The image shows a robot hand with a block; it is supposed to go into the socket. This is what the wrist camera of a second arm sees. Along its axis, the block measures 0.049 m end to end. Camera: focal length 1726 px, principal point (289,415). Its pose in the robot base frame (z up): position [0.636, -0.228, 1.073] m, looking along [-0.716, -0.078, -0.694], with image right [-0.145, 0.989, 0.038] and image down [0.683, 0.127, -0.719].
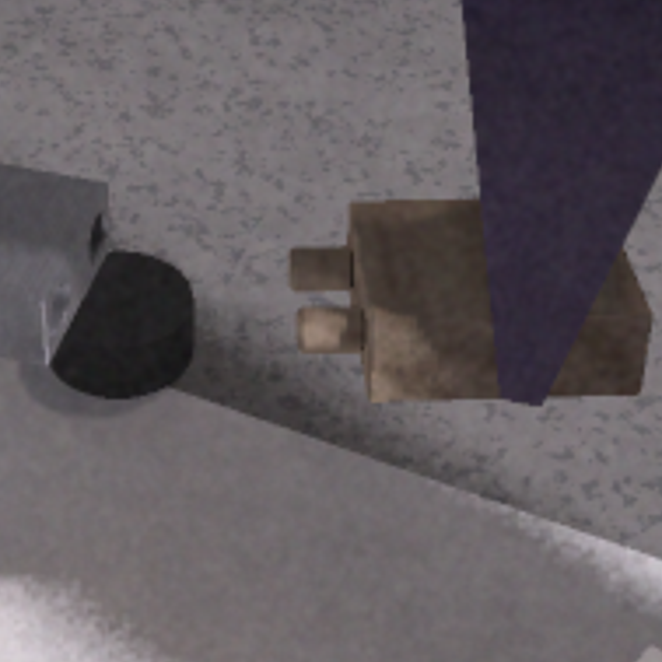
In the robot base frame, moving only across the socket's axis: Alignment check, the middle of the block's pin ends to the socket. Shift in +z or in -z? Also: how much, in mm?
+z, 1.8 mm
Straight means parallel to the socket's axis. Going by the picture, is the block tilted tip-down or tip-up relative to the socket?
tip-down
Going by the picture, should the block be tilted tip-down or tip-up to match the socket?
tip-up
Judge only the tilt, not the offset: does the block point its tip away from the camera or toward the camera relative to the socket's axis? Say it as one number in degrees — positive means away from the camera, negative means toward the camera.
-12.9
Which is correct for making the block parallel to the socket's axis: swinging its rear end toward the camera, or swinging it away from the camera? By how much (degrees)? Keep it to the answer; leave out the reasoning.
Toward, 12.9 degrees
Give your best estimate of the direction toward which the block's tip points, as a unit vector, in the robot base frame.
[0.21, -0.98, -0.01]
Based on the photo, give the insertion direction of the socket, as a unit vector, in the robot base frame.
[-0.10, -1.00, 0.00]
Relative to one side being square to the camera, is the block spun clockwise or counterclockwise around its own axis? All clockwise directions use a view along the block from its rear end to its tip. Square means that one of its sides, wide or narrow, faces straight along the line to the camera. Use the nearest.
Counterclockwise
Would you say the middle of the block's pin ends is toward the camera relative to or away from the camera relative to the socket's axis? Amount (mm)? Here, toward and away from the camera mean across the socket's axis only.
Away, 5.1 mm
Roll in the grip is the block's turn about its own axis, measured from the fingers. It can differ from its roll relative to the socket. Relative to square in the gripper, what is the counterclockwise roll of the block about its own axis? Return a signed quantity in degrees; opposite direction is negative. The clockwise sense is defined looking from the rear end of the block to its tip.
-8.2
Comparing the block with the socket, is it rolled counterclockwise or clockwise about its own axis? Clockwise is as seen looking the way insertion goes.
Clockwise
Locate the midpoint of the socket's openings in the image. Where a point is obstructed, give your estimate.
(79,272)
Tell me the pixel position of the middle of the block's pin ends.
(293,299)
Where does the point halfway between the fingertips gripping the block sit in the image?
(542,305)
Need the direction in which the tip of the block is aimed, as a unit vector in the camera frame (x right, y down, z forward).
[-1.00, 0.03, -0.06]
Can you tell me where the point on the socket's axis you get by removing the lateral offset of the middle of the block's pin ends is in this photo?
(285,311)
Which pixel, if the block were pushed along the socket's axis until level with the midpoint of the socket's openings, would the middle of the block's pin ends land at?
(91,261)
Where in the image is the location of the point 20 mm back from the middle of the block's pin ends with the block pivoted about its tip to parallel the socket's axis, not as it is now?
(425,324)
